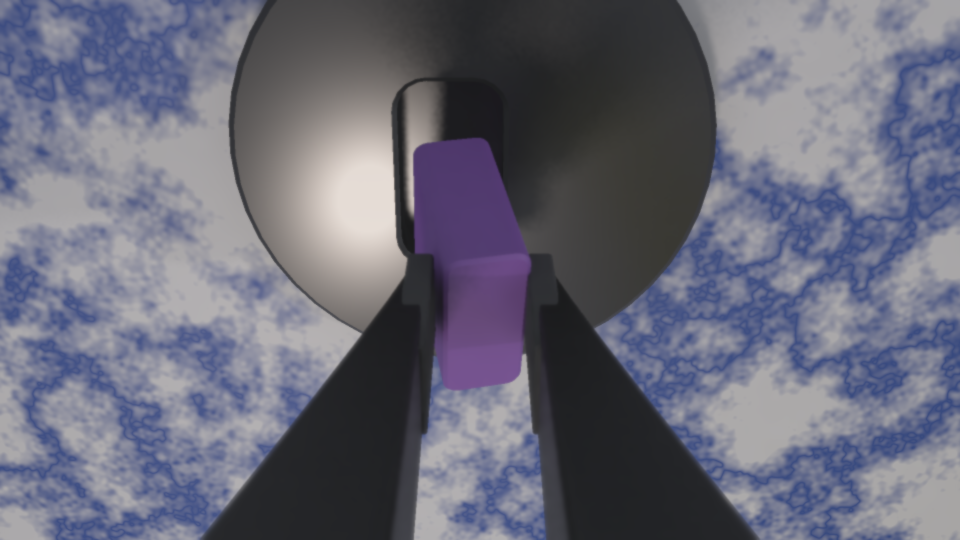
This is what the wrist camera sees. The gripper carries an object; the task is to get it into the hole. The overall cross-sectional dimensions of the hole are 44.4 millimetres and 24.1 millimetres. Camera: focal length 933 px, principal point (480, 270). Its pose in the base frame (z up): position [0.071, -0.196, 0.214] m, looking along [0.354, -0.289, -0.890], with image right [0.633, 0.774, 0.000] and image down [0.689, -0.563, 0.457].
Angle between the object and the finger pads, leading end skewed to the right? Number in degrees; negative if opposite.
-12
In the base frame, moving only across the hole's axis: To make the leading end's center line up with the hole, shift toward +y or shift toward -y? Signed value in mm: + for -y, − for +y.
-0.7
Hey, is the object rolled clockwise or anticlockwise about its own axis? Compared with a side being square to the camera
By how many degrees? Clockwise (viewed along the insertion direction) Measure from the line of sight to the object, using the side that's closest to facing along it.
clockwise, 13 deg
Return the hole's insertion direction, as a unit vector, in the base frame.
[0.00, 0.00, -1.00]
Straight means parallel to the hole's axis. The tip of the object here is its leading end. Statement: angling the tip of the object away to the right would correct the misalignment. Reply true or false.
true
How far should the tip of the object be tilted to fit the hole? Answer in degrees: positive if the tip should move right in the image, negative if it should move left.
+13°
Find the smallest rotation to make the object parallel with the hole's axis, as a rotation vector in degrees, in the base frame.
[-1, -21, 0]
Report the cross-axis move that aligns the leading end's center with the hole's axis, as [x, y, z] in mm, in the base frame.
[-1.1, 0.7, 0.0]
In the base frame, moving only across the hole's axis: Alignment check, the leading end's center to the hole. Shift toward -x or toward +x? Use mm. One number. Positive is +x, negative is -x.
-1.1
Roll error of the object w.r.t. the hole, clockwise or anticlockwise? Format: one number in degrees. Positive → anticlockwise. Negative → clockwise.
0
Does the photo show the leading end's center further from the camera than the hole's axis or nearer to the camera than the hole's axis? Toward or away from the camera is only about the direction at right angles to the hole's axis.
further
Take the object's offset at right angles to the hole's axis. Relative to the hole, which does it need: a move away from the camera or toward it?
toward
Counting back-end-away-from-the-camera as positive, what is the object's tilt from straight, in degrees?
16 degrees
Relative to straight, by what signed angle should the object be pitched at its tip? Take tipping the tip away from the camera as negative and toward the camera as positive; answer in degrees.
-16°
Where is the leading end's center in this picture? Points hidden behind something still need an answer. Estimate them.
(450, 206)
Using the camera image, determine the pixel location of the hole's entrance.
(450, 177)
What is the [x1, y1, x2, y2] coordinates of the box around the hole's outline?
[395, 82, 504, 263]
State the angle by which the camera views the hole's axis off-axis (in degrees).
22 deg
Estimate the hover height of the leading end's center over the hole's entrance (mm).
14.1 mm
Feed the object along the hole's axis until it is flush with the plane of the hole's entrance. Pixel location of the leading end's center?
(451, 182)
